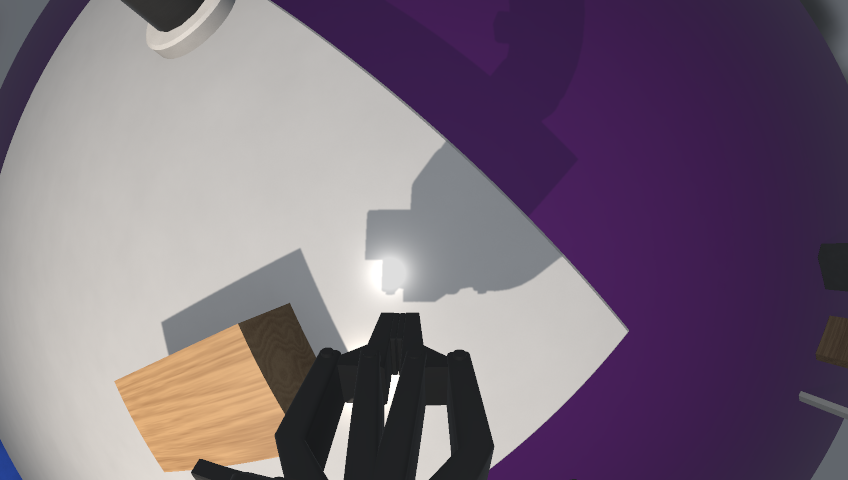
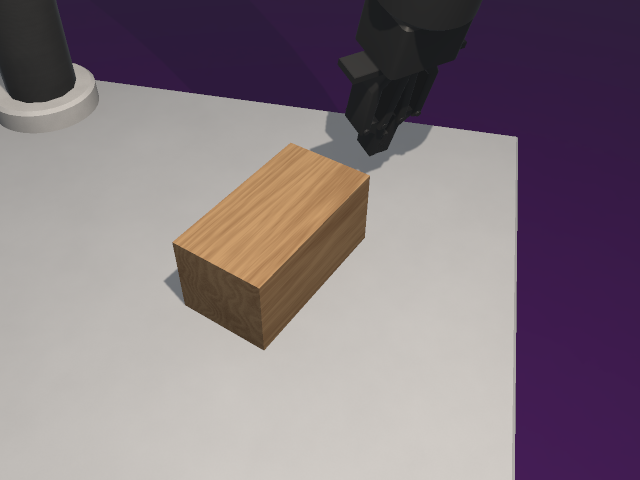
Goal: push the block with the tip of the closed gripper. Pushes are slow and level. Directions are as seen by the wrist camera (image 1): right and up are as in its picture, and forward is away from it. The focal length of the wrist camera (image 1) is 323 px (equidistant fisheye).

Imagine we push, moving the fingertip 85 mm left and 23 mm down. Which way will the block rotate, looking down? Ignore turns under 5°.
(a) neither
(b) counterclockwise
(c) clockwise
b
